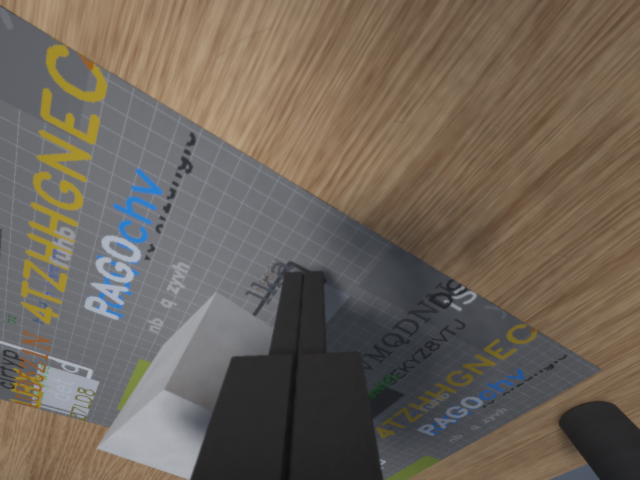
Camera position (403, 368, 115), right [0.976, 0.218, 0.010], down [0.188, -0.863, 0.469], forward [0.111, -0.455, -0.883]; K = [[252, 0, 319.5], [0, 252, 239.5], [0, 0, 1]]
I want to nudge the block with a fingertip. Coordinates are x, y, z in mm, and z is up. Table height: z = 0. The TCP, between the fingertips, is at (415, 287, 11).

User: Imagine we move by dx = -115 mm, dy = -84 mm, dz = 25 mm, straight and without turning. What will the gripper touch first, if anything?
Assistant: The block

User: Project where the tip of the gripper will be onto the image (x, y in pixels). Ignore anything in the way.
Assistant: (60, 403)

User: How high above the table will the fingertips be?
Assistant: 36 mm
